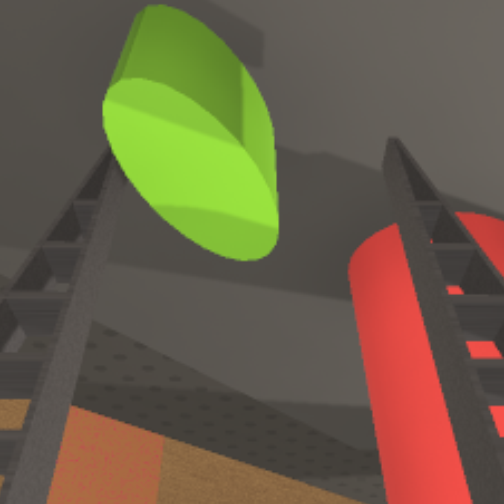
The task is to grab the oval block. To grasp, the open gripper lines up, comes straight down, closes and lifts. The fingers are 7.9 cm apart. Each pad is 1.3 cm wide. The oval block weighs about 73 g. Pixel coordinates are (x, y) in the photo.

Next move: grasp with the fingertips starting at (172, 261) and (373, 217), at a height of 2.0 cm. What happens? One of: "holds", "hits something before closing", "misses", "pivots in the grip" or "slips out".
misses
